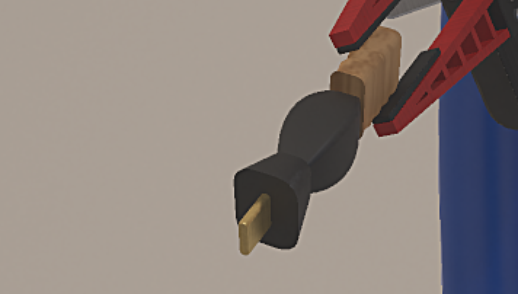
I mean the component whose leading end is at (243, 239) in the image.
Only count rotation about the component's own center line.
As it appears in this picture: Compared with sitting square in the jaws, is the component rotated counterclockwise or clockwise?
Clockwise
